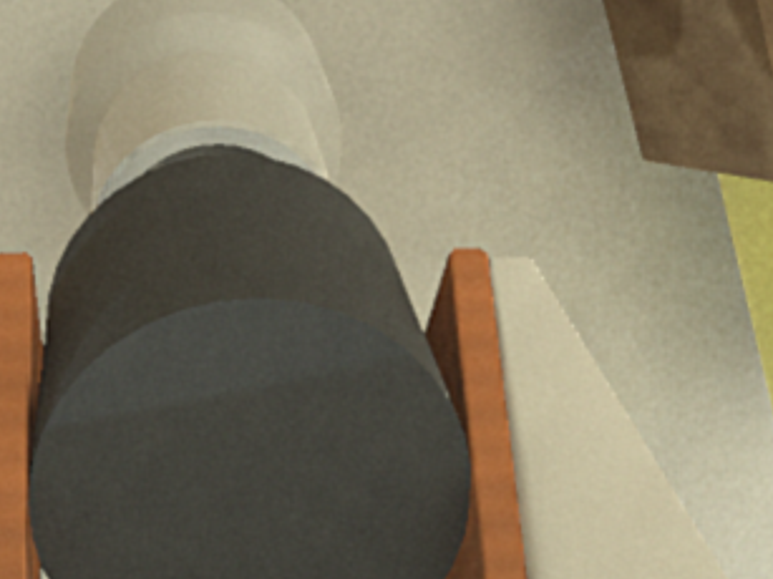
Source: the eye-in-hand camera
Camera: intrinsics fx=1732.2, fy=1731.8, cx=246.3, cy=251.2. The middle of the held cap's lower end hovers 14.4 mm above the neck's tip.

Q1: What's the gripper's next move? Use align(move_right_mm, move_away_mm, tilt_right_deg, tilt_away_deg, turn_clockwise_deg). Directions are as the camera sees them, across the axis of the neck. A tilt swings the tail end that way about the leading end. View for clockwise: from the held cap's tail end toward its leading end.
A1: align(0.1, -0.4, 0, 0, 0)
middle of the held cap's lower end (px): (226, 322)
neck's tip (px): (216, 242)
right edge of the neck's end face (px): (341, 226)
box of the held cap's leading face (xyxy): [46, 152, 403, 480]
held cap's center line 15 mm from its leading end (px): (240, 420)
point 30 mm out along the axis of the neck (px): (239, 418)
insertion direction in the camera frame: [-0.06, -0.37, 0.93]
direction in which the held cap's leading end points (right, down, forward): [-0.07, -0.37, 0.93]
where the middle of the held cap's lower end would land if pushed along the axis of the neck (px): (216, 247)
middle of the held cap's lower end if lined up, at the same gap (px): (226, 317)
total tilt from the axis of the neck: 0°
